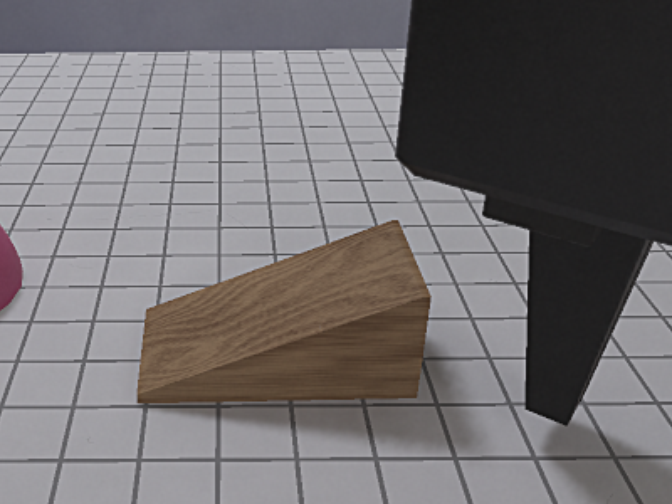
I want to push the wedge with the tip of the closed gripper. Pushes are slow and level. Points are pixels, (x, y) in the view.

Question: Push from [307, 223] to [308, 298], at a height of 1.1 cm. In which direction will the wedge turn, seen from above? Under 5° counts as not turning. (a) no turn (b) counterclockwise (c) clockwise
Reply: a
